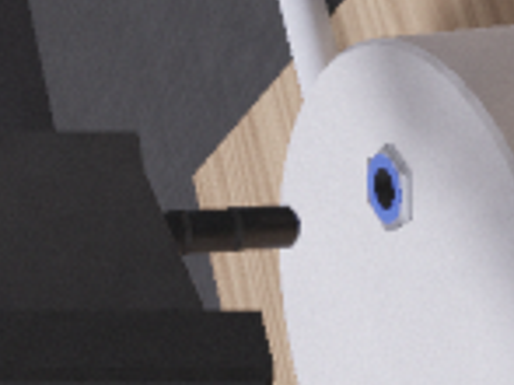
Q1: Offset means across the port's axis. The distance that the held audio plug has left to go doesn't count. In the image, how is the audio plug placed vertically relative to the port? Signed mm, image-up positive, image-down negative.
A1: -3.8 mm

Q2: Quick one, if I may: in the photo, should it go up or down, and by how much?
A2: Up, 3.8 mm

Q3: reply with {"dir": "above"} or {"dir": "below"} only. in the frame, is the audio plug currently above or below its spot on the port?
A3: {"dir": "below"}

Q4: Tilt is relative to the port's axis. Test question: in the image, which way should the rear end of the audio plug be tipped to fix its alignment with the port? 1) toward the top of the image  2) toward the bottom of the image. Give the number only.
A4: 2

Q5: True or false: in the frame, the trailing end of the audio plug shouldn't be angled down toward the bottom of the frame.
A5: False

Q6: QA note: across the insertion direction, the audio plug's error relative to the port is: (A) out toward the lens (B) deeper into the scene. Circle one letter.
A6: A
